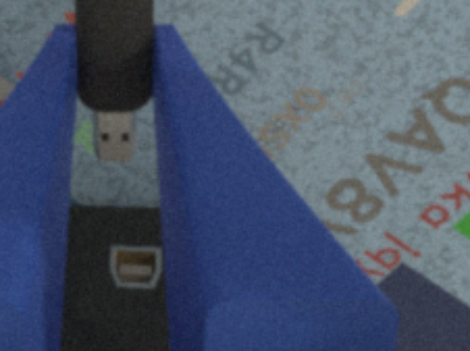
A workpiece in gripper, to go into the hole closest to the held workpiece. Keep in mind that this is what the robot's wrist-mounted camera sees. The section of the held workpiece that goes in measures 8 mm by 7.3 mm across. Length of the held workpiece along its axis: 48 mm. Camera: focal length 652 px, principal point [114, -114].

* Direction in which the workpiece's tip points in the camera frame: [0.01, 0.94, 0.35]
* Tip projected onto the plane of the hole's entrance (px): [115, 283]

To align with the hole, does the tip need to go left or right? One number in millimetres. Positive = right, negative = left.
4.0
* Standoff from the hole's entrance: 31.7 mm
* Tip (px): [115, 148]
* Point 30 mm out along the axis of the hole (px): [137, 141]

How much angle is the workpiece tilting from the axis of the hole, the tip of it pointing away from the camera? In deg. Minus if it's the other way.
3

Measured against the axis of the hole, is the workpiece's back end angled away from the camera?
No
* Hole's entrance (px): [135, 266]
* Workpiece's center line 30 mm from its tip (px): [114, 4]

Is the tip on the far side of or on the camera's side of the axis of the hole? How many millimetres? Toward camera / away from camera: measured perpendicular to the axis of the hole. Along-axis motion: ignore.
Camera's side, 4.1 mm

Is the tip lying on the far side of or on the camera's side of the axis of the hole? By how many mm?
Camera's side, 4.1 mm

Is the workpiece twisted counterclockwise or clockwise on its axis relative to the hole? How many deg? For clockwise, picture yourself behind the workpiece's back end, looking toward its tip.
Counterclockwise, 2 deg

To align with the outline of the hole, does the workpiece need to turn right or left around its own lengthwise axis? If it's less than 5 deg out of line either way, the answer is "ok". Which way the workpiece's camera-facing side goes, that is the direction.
ok
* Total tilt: 3 deg
